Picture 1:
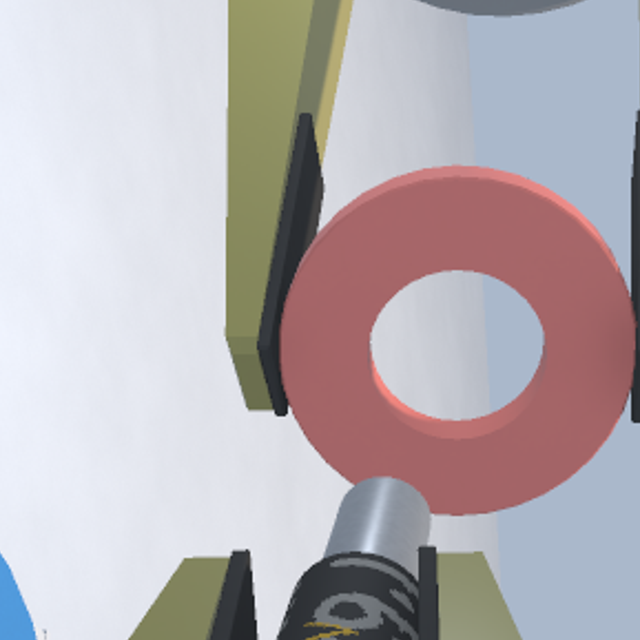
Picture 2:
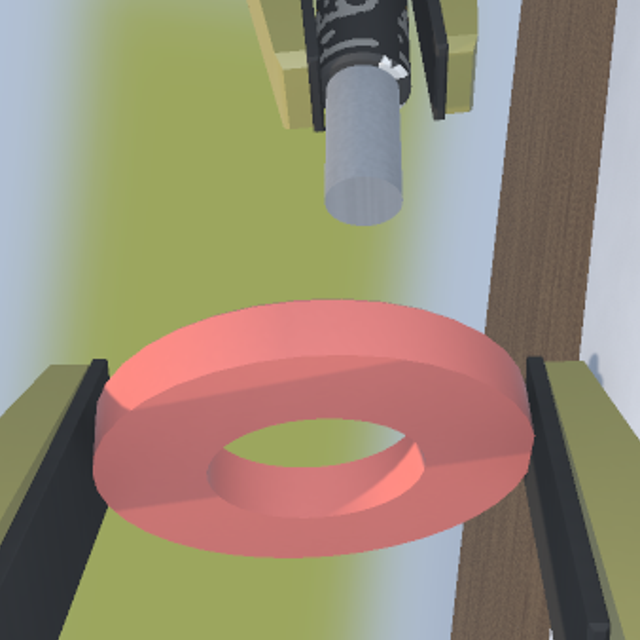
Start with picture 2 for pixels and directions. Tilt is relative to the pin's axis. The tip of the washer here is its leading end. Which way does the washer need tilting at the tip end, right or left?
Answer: Right
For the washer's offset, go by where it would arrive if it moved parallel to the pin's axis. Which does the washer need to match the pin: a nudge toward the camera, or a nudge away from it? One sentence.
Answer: It needs a nudge away from the camera.
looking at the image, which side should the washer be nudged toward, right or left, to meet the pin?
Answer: right
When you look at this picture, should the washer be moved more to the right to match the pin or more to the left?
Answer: right
